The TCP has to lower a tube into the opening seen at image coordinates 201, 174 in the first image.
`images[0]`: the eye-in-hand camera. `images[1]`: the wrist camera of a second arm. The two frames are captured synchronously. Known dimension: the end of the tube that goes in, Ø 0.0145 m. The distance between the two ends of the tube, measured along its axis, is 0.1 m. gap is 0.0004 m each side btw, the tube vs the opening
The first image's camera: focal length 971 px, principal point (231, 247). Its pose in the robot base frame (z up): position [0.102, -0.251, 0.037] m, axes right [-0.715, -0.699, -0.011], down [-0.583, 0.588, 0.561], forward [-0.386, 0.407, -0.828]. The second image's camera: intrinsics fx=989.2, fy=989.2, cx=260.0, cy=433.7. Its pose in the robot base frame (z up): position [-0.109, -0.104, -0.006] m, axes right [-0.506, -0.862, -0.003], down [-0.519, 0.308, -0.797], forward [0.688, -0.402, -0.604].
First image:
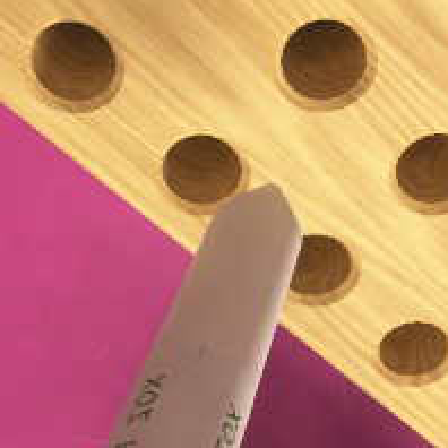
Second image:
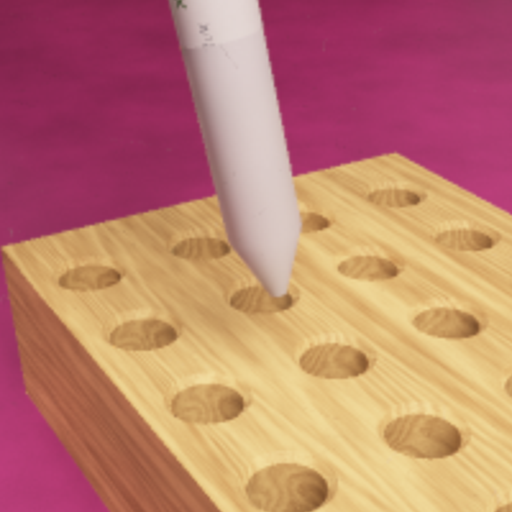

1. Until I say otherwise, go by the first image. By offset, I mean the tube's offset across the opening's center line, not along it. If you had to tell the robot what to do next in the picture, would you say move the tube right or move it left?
I'd say move it left.

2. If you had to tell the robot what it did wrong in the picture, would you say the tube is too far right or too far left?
I'd say it's too far right.

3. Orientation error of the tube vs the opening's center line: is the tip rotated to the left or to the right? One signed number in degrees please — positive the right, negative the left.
12

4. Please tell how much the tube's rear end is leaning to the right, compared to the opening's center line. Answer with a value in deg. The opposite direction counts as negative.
-12

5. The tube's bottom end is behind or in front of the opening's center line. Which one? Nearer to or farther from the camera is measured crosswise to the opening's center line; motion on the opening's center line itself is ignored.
in front

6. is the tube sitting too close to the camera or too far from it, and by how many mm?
too close to the camera, 9.2 mm
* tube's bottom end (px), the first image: (272, 192)
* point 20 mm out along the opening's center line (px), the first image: (197, 232)
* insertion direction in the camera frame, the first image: [0.01, -0.56, 0.83]
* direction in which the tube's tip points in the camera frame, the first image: [0.22, -0.54, 0.81]
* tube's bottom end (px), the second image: (278, 292)
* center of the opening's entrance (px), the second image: (207, 397)
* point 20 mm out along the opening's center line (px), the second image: (203, 313)
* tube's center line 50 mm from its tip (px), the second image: (220, 32)
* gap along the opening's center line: 21.6 mm
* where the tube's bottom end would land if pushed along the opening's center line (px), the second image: (277, 382)
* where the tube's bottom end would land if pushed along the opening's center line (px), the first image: (269, 132)

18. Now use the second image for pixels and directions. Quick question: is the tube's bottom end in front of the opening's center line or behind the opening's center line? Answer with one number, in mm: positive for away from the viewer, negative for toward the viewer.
5.0

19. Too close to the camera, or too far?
Too far.
